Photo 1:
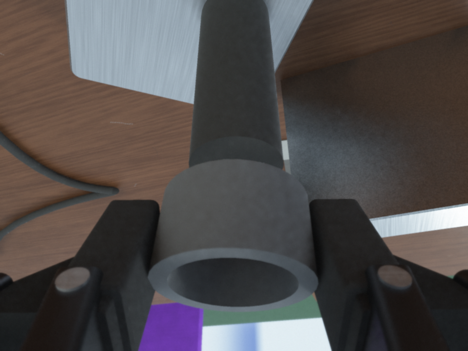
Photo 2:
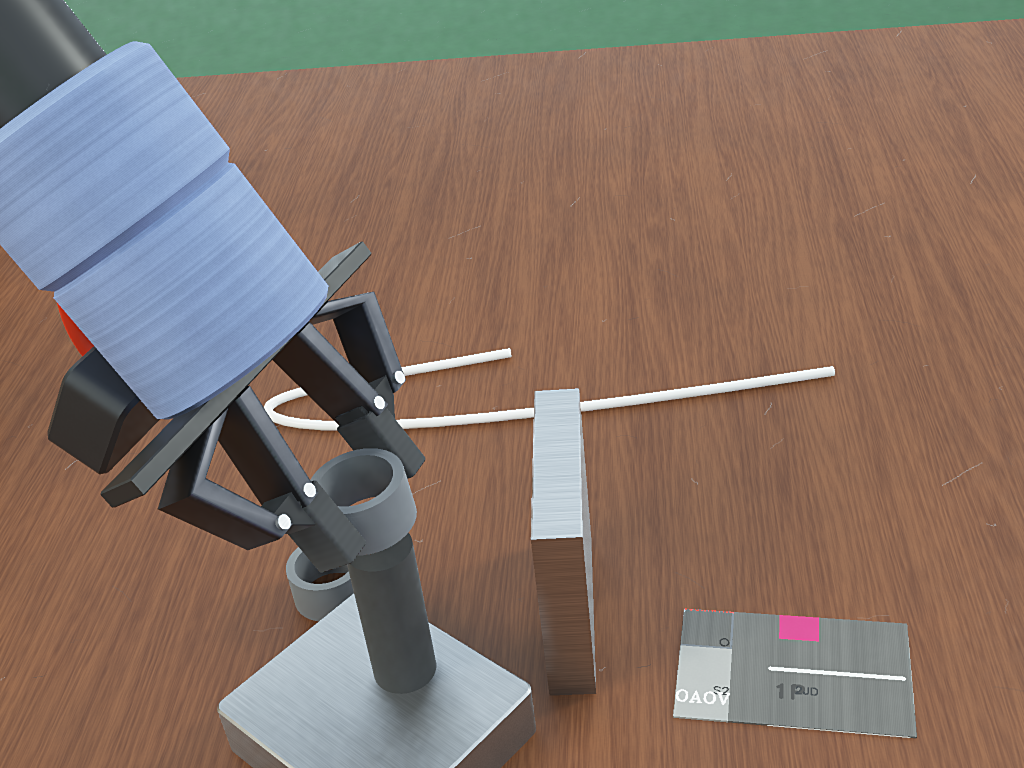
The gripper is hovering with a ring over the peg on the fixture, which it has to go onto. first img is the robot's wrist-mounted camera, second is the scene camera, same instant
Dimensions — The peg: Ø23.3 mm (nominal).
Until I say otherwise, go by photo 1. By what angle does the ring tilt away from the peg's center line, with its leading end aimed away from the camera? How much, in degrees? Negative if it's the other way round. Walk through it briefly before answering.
If it were straight, the ring would be seen about 61° from end-on
It's seen about 57° from end-on
Its tail end leans 61 - 57 = 4° closer to the camera, so its leading end points farther from the camera
Answer: 4
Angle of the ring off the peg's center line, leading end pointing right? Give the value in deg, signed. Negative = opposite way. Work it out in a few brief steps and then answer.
Leading end at (235, 205)
10 mm back along its center line: (234, 245)
If it were straight, that would be at (236, 247)
The difference has a component of 1.6 px left
At about 4.78 px/mm, that's 1.6 / 4.78 = 0.3 mm
Its tail end leans asin(0.3 / 10) = 2° that way, so its leading end points right
Answer: 2
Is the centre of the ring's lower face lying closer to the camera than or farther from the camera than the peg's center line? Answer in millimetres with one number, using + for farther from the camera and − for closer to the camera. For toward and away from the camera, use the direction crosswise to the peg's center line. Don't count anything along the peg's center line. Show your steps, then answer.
Photo 1: leading end at (235, 205), peg at (236, 166)
Photo 2: leading end at (369, 522), peg at (378, 547)
Let g be the gap along the axis, d the offset away from photo 1's camera, and s the offset to the right in photo 1
s ≈ -0.2 mm
In photo 1 it looks 8.7 mm out along the axis: 0.82 g + 0.57 d = 8.7
In photo 2 it looks 8.8 mm out along the axis: 0.74 g - 0.39 d + 0.54 s = 8.8
Solving: g = 11.4 mm, d = -1.2 mm
Answer: -1.2
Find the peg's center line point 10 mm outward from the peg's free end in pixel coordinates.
(236, 202)
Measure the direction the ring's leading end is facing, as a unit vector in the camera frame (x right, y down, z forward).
[0.03, -0.79, 0.61]
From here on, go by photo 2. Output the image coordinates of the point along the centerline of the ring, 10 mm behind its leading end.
(362, 499)
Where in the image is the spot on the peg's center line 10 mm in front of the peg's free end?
(373, 525)
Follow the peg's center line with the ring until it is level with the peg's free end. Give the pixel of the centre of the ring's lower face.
(375, 546)
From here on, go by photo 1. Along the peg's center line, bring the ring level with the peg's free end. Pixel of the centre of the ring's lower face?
(235, 164)
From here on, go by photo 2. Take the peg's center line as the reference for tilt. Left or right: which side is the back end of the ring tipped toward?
Left
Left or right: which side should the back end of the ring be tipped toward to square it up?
Right
